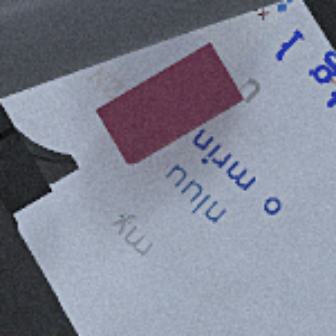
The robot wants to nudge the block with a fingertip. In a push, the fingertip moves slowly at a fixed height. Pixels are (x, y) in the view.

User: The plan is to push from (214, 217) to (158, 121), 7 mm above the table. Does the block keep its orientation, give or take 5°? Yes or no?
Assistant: No
